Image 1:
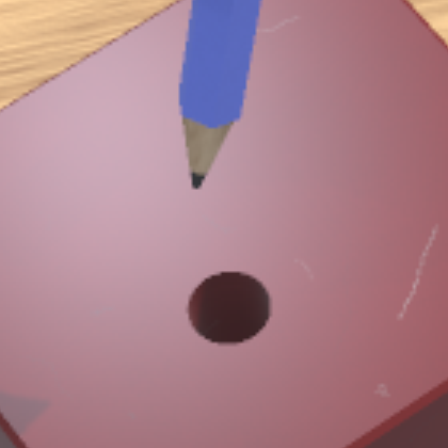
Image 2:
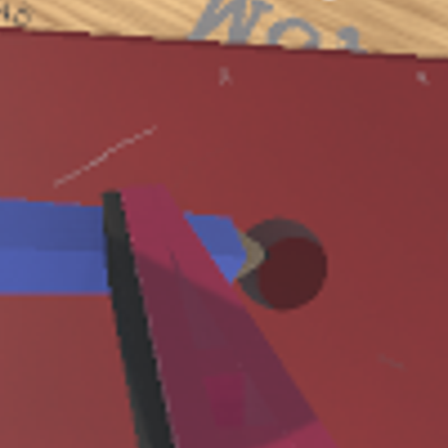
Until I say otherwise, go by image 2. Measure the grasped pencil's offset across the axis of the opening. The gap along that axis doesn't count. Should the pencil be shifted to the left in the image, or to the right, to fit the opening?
It should be shifted to the left.

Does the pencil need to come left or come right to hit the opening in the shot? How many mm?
Left, 0.8 mm

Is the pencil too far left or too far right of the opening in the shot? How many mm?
Right, 0.8 mm

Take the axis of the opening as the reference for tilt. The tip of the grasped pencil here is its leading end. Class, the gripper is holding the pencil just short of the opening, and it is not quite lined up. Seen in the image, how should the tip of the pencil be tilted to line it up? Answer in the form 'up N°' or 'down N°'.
down 2°

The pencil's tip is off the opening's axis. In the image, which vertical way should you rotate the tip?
Down

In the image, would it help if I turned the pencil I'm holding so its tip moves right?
No

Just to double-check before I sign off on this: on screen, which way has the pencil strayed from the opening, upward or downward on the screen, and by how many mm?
Downward, 0.8 mm

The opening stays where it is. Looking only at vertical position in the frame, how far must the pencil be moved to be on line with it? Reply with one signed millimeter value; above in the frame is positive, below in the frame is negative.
+0.8 mm
